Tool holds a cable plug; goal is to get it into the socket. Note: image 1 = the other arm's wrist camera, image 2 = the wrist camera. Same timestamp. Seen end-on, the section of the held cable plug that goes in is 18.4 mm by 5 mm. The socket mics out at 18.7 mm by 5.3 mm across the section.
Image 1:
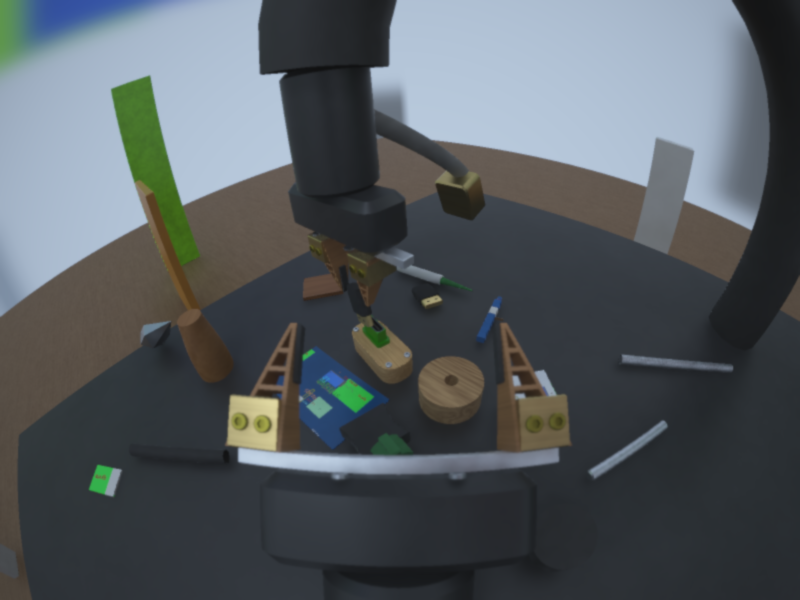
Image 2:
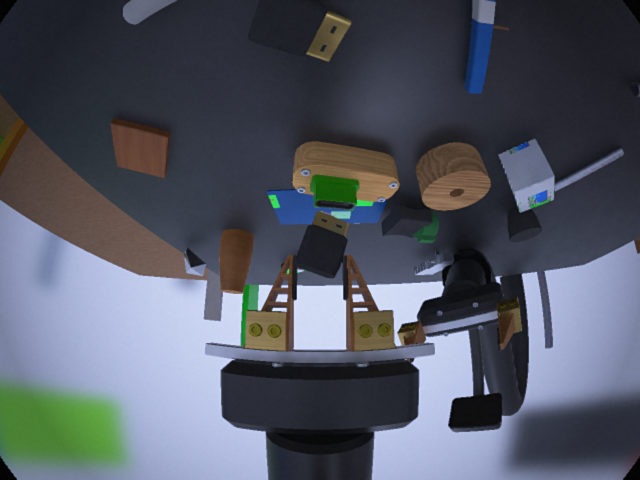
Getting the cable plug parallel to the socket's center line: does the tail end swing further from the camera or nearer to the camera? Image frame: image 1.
nearer

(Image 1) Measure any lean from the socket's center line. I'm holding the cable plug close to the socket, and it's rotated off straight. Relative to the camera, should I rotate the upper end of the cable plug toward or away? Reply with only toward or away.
toward

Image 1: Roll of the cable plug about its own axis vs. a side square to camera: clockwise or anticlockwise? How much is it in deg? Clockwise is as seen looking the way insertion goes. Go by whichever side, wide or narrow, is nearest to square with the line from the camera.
18° anticlockwise

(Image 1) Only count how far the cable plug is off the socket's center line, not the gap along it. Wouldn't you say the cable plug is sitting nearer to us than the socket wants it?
Yes

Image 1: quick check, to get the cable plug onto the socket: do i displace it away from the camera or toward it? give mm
away from the camera, 2.8 mm

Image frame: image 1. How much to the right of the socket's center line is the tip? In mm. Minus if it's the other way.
-5.8

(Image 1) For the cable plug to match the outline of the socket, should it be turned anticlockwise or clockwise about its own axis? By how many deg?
1° anticlockwise

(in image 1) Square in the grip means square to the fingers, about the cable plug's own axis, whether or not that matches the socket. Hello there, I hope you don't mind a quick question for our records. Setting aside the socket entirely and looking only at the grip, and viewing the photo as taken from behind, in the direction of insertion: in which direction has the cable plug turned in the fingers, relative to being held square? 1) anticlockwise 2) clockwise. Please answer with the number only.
2

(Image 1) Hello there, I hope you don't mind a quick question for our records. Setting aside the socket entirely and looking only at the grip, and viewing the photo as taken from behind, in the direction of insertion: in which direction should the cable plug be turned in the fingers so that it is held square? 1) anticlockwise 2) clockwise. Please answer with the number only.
1
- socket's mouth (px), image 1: [374, 323]
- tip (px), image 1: [366, 322]
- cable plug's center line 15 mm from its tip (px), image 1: [360, 304]
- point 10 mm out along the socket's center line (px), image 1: [372, 313]
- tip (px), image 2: [332, 218]
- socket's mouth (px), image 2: [335, 204]
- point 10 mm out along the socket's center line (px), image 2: [335, 222]
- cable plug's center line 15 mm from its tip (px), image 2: [324, 243]
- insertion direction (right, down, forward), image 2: [0.00, -0.93, 0.37]
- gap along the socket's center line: 4.5 mm
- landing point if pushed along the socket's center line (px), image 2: [332, 210]
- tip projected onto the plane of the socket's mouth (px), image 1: [366, 327]
